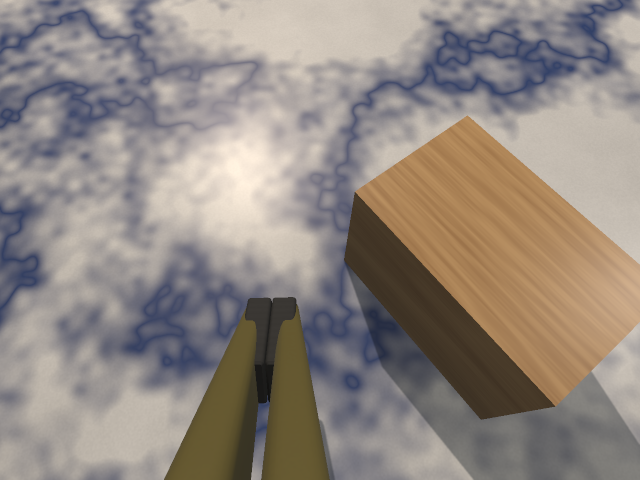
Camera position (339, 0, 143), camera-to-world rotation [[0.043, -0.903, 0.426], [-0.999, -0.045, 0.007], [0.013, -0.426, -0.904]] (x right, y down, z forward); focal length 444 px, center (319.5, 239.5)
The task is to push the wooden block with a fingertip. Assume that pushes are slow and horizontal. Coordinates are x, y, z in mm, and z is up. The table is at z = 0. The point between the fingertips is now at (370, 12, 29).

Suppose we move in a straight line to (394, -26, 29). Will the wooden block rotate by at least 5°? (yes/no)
yes

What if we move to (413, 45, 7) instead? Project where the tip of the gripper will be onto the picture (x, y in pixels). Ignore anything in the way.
(196, 209)

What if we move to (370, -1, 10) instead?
(320, 335)

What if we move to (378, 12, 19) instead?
(278, 299)
